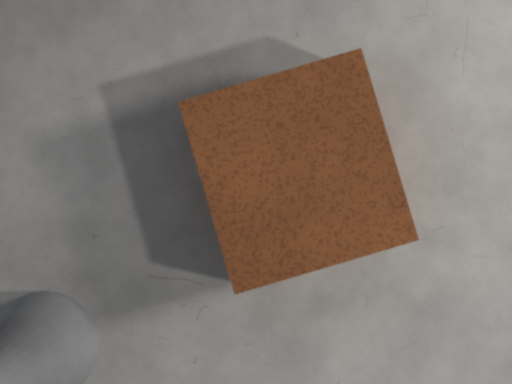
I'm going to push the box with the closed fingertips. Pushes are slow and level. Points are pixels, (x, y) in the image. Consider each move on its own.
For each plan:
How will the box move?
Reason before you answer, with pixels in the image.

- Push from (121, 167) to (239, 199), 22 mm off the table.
Center of mass: (295, 173)
Looking along the push, its line passes 22 mm right of the center of mass.
Pushing on the right turns it counterclockwise.
Answer: It slides, and turns counterclockwise by about 20° (seen from above).

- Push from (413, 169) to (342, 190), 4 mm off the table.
Center of mass: (295, 173)
Looking along the push, its line passes 17 mm left of the center of mass.
Pushing on the left turns it clockwise.
Answer: It slides, and turns clockwise by about 10° (seen from above).

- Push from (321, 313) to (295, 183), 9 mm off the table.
Center of mass: (295, 173)
The line of the push goes through the center of mass.
That leaves almost no lever to turn it.
Answer: It slides along with almost no turn.

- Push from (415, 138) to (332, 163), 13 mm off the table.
Center of mass: (295, 173)
The line of the push goes through the center of mass.
That leaves almost no lever to turn it.
Answer: It slides along with almost no turn.

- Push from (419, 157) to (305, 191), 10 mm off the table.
Center of mass: (295, 173)
Looking along the push, its line passes 12 mm left of the center of mass.
Pushing on the left turns it clockwise.
Answer: It slides, and turns clockwise by about 10° (seen from above).

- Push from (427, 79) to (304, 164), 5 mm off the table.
Center of mass: (295, 173)
Looking along the push, its line passes 1 mm right of the center of mass.
That leaves almost no lever to turn it.
Answer: It slides along with almost no turn.
